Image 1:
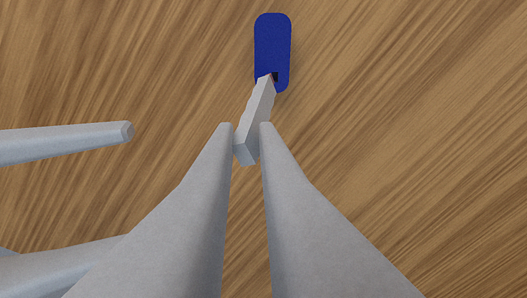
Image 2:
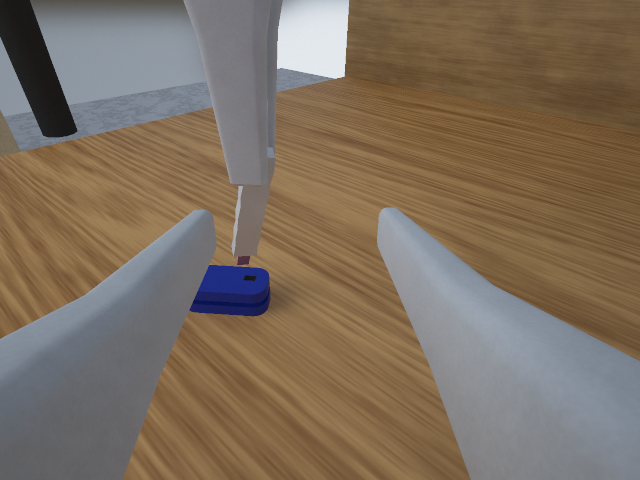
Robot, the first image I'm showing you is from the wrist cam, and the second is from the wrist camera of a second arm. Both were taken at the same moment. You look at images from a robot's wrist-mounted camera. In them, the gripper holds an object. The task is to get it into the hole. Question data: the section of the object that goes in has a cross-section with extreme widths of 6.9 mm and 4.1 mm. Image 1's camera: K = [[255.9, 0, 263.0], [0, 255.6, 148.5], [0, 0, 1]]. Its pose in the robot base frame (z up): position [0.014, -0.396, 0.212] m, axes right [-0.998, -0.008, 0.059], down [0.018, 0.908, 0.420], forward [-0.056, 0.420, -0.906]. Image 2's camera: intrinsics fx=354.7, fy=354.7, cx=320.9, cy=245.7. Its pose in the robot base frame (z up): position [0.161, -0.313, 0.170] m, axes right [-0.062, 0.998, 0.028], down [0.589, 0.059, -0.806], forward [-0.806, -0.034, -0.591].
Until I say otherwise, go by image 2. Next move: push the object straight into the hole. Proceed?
Not yet. Tilt the object's rear end 10 deg to the left and 17 deg away from the viewer, pivoting on its tip. Roll it 22 deg clockwise, as seen from its rear end. Shift the object 3.4 mm to the right and 4.2 mm away from the viewer. Then slide it straight in.

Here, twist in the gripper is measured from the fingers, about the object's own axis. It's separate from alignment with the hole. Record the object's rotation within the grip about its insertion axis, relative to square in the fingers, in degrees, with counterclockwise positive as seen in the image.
+23°
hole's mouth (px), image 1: x=274, y=77
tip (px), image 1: x=270, y=78
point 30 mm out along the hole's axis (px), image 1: x=279, y=85
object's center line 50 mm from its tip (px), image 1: x=256, y=117
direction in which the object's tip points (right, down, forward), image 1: [0.16, -0.62, 0.76]
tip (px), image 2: x=242, y=262
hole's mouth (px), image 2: x=250, y=278
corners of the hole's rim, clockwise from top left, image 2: x=245, y=275, x=256, y=276, x=254, y=280, x=243, y=280
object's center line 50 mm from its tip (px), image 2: x=251, y=202
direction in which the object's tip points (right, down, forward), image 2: [-0.26, 0.62, 0.74]
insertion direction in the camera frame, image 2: [-0.03, 0.81, 0.59]
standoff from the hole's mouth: 16.9 mm
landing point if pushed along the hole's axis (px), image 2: x=245, y=283
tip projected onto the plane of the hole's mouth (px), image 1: x=268, y=74

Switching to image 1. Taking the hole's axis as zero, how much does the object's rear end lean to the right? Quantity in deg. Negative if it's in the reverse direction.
-13
